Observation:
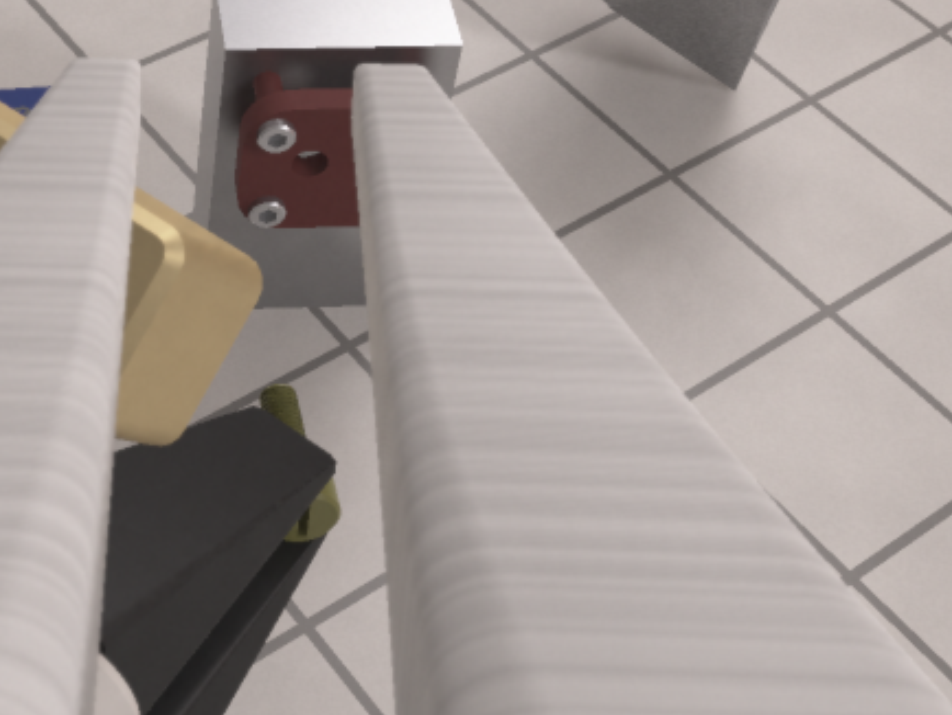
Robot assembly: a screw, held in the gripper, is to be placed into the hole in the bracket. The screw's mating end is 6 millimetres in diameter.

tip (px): [277, 395]
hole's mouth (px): [310, 163]
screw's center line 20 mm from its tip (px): [299, 499]
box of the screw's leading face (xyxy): [259, 382, 295, 407]
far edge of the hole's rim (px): [311, 176]
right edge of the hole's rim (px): [328, 160]
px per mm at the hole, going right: 5.7
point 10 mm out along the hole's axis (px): [317, 205]
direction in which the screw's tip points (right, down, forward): [-0.10, -0.63, 0.77]
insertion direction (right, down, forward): [-0.06, -0.68, 0.73]
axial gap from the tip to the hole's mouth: 50.0 mm
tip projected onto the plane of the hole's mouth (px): [242, 163]
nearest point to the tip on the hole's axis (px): [353, 394]

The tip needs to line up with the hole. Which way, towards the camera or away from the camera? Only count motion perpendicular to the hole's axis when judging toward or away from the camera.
away

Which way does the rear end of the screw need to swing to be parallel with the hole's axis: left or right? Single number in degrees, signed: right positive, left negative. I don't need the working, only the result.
-3

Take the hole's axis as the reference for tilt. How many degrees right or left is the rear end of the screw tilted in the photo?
3° right.

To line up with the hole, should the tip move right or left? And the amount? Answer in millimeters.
right, 11.7 mm

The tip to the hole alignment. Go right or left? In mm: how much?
right, 11.7 mm

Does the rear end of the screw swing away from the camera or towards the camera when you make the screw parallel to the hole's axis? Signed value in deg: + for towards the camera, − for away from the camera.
-3

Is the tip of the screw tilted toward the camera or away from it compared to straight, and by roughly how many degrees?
Away from the camera, 3°
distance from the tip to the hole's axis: 12.0 mm
